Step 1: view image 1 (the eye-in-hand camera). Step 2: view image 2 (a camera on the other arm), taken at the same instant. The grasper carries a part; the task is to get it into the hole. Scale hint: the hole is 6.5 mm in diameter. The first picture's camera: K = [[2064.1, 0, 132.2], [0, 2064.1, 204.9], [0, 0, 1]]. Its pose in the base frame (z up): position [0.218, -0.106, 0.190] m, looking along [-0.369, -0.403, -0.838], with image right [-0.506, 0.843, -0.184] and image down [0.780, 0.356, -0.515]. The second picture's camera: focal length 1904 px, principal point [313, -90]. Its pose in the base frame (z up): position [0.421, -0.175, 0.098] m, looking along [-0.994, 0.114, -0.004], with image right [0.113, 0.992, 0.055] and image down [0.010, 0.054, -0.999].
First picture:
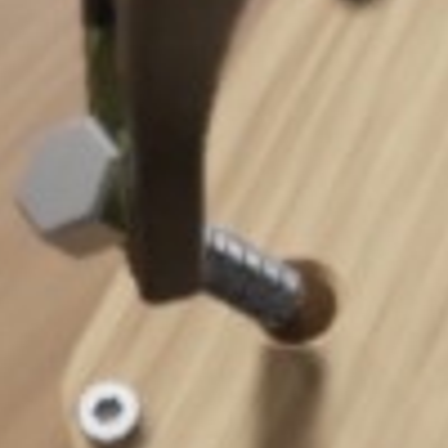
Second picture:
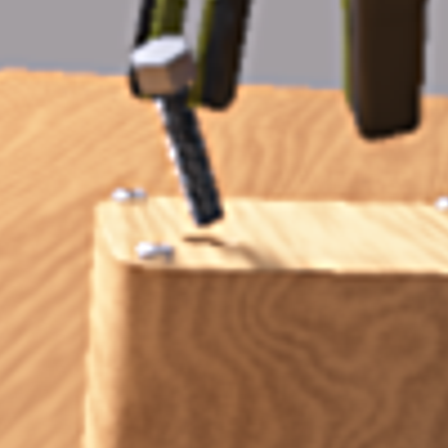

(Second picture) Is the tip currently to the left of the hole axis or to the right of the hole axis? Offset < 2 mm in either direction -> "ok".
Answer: ok
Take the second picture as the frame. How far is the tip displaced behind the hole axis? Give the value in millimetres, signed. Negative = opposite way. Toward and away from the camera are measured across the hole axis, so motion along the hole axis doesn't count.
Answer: -1.4
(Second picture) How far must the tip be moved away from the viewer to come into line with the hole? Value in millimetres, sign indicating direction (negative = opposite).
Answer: +1.4
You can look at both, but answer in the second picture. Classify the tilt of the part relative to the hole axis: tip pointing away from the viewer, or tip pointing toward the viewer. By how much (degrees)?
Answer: away, 20°
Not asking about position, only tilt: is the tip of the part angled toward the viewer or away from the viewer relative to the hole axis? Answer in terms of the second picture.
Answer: away
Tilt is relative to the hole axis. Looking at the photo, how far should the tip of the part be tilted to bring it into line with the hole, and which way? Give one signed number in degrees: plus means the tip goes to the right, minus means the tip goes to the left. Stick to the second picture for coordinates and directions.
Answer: -17°
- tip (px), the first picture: [275, 296]
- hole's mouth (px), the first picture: [295, 303]
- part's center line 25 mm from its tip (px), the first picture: [73, 182]
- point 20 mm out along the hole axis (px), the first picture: [260, 164]
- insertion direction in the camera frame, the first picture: [0.18, 0.51, 0.84]
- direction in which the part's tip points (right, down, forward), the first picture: [0.59, 0.33, 0.74]
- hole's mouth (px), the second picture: [210, 239]
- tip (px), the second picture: [209, 219]
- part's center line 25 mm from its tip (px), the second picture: [162, 58]
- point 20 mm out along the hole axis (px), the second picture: [218, 94]
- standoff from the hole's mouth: 3.1 mm
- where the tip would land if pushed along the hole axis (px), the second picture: [208, 241]
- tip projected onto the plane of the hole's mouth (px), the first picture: [280, 315]
